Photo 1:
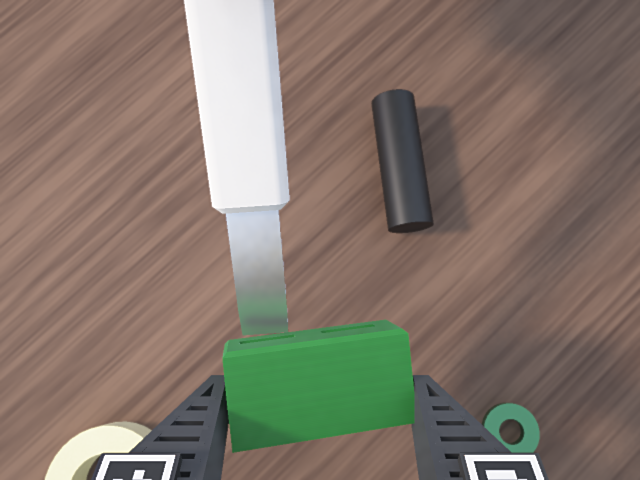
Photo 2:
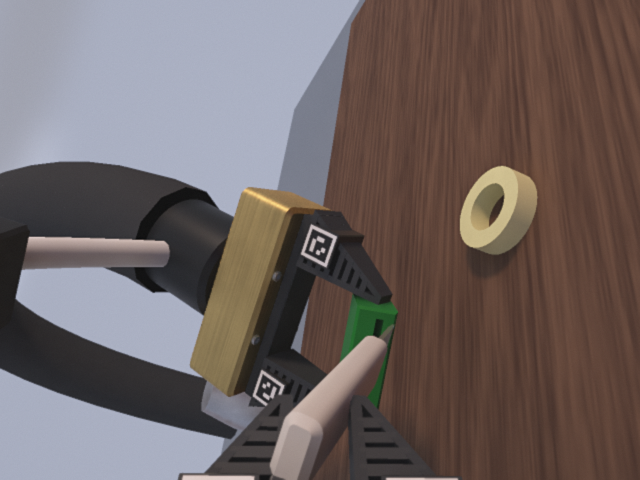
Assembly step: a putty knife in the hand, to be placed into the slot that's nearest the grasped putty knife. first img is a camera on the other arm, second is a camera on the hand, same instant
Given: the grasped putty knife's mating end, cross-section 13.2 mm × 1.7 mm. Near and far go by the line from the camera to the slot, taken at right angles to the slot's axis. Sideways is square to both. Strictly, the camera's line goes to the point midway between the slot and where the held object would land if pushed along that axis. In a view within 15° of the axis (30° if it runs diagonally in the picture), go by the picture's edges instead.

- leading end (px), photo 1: [265, 333]
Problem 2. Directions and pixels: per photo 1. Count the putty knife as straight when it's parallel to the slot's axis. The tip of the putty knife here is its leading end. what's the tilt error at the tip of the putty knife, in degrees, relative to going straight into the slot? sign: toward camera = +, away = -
-20°
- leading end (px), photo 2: [388, 338]
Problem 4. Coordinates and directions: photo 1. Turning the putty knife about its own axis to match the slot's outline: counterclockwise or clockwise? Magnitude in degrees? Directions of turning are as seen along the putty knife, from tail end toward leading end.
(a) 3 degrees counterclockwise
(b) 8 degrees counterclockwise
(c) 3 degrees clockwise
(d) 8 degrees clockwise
b
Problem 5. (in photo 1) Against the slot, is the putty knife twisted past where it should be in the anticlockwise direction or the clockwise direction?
clockwise
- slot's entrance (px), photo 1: [267, 339]
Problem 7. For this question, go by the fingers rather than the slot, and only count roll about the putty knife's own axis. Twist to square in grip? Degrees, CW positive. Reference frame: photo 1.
-18°
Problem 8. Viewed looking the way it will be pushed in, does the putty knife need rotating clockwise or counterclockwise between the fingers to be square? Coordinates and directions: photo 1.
counterclockwise
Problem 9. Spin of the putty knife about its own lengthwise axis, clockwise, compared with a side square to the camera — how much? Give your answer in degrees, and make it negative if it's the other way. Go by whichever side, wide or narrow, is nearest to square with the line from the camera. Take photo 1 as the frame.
+6
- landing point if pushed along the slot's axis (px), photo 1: [265, 335]
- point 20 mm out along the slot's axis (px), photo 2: [383, 351]
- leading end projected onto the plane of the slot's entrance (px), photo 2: [388, 337]
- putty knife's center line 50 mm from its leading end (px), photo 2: [361, 372]
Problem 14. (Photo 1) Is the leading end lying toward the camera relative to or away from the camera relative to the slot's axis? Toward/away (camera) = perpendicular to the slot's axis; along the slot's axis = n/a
away
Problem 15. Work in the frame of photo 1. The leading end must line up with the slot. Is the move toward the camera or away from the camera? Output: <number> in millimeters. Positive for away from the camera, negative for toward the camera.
-5.2
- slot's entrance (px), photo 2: [376, 336]
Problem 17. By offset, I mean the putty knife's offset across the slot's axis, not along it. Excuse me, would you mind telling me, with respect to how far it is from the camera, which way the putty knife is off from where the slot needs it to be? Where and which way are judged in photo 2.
Too far from the camera
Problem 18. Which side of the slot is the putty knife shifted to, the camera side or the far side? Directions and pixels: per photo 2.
The far side, 2.8 mm.
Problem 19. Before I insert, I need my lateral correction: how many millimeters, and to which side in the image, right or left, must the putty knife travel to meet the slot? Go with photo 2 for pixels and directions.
4.3 mm, left
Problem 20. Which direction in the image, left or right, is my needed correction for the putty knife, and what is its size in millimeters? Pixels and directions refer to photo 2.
Left, 4.3 mm
